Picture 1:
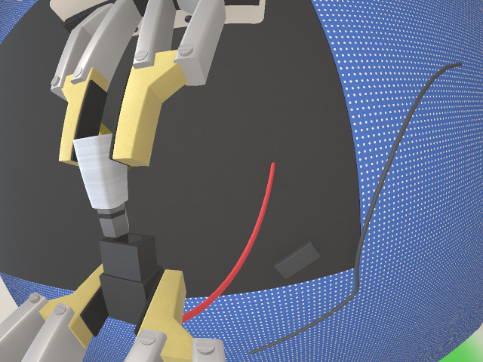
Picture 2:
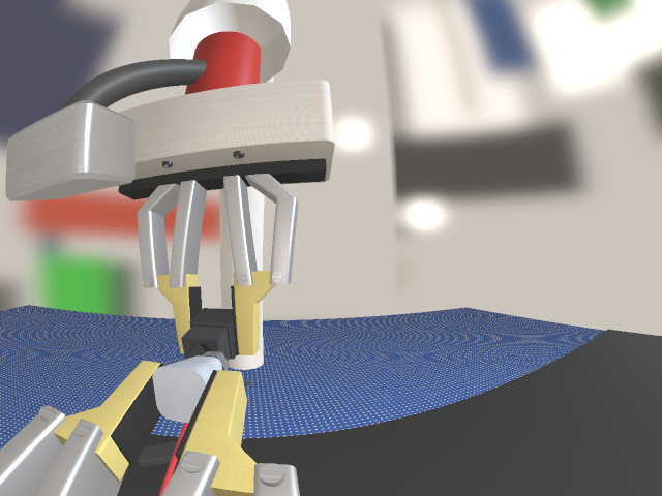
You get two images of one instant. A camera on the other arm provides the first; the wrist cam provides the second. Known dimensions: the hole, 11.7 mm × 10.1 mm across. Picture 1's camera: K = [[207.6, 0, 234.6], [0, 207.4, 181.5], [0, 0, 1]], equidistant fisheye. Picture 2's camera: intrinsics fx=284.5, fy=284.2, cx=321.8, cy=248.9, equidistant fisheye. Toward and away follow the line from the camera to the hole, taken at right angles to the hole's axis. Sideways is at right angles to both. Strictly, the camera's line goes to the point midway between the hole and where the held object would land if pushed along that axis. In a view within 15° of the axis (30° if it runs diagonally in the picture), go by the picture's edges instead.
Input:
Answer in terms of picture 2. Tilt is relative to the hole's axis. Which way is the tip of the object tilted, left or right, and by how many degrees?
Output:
Right, 7 degrees
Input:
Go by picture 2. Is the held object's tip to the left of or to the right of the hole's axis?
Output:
Right
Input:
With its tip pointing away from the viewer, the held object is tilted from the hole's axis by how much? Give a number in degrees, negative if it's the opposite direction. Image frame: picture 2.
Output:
13
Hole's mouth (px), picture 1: (127, 238)
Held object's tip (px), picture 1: (117, 231)
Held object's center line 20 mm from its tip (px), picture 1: (105, 179)
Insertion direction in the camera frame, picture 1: [-0.01, 1.00, 0.01]
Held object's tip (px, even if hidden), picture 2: (216, 363)
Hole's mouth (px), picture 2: (201, 355)
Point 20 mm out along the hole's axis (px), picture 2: (182, 382)
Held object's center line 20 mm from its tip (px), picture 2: (198, 379)
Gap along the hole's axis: 1.4 mm
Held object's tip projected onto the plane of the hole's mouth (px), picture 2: (217, 361)
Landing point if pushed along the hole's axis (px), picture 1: (117, 234)
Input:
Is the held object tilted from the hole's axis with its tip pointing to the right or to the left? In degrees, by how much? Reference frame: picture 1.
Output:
10 degrees right
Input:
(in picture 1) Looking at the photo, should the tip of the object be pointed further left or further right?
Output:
It should be pointed further left.
